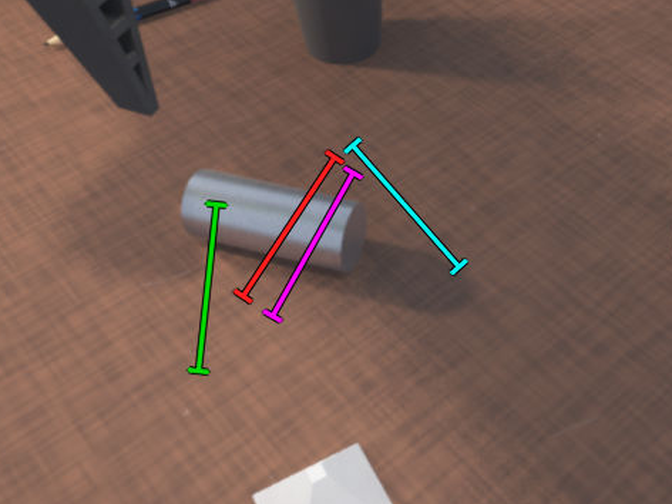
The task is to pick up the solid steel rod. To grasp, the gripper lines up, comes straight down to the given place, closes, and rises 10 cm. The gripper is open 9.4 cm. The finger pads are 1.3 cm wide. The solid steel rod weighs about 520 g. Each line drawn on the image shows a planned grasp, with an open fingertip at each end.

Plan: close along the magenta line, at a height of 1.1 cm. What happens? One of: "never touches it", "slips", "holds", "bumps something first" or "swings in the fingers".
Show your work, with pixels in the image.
Open fingertips: [272, 316] and [353, 172]
Way in: clear.
The fingers overlap it by 2.2 cm from their tips.
Width at the pads: 3.2 cm
Once gripped, the pads press on it head-on.
Weight: about 520 g
Center of mass: [276, 219], 2.0 cm horizontally from the middle of where it's gripped
The pads can hold that.
Answer: holds
